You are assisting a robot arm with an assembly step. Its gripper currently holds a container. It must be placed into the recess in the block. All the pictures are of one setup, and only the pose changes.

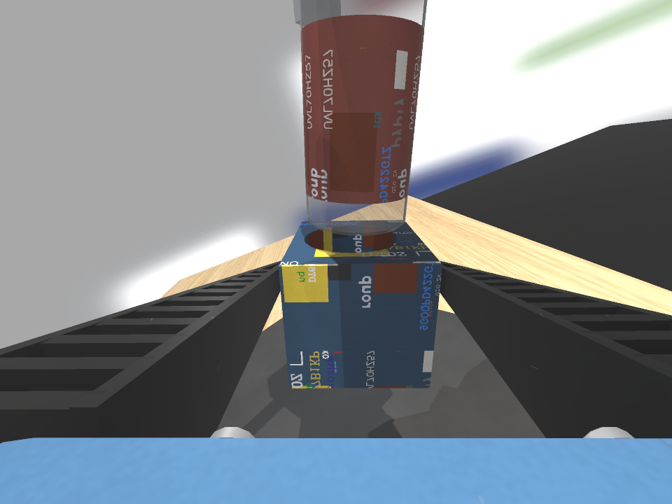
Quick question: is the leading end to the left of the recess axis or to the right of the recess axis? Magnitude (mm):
2.1 mm right
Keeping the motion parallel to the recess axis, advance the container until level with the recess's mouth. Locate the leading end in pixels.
(355, 241)

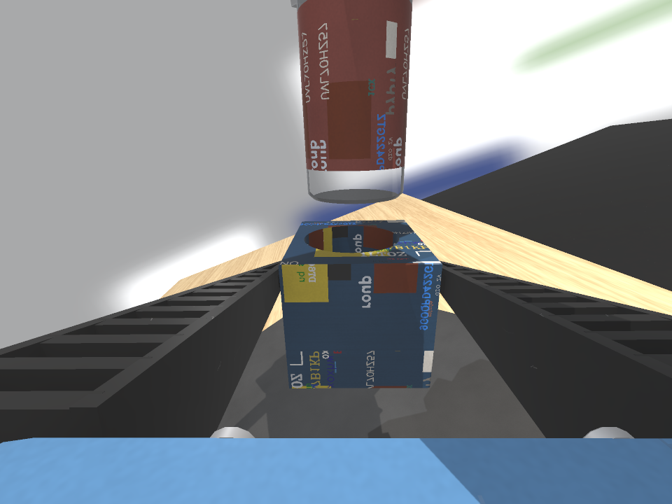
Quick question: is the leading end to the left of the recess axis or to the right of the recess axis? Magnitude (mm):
1.9 mm right
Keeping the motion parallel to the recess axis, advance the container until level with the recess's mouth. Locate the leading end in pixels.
(355, 236)

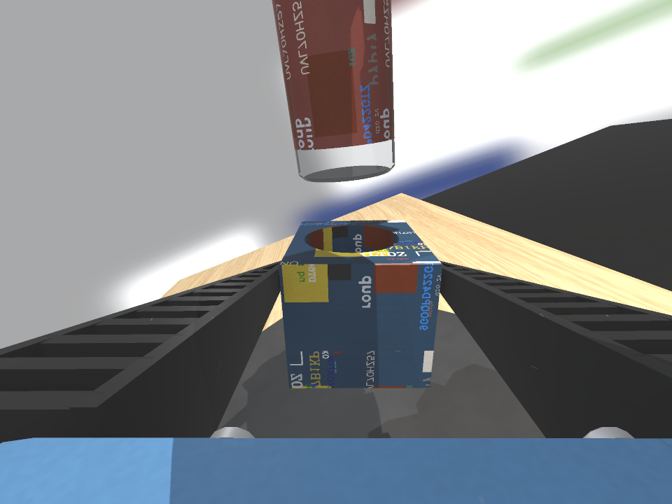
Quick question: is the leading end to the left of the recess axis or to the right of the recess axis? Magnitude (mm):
2.0 mm left
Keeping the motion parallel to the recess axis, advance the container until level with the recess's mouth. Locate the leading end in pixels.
(347, 235)

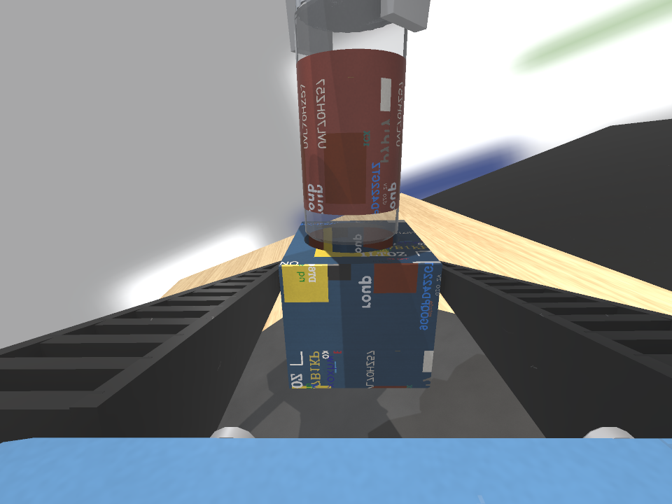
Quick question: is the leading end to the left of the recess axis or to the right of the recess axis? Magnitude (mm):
0.0 mm
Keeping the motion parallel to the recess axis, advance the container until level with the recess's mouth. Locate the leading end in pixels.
(351, 237)

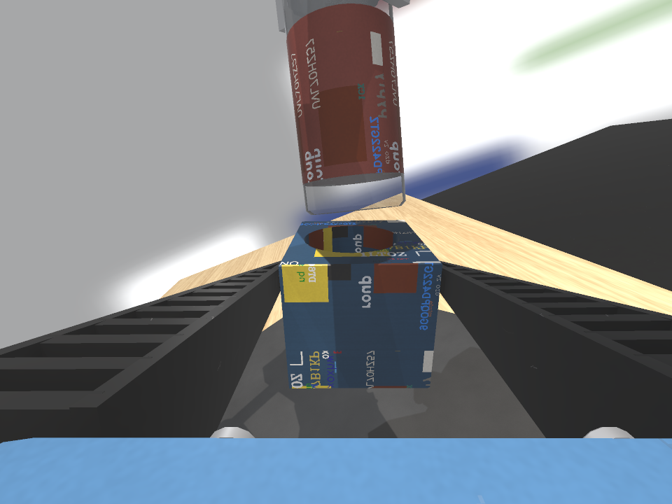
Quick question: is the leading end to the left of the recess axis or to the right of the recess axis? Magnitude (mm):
2.1 mm right
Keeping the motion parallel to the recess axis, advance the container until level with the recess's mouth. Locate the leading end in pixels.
(355, 241)

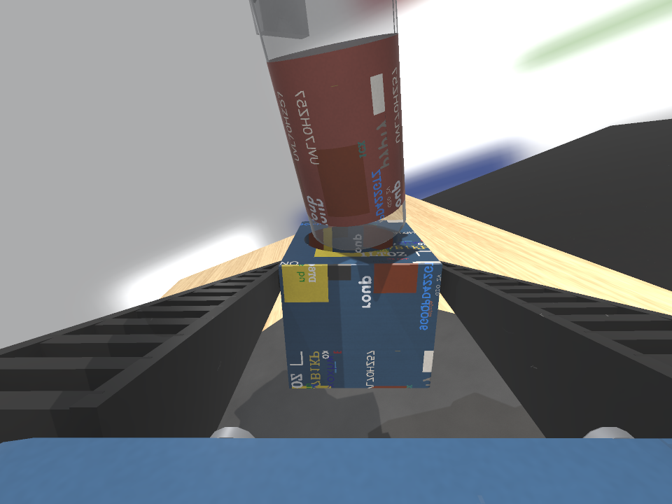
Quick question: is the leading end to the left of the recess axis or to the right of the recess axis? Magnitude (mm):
3.5 mm right
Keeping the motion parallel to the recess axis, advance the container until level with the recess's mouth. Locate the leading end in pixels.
(358, 238)

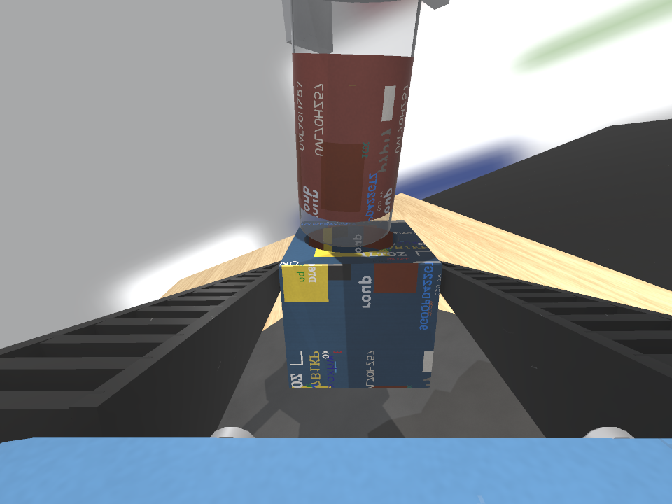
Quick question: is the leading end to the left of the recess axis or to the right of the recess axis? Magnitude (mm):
3.2 mm left
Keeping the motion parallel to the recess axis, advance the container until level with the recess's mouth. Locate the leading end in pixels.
(344, 235)
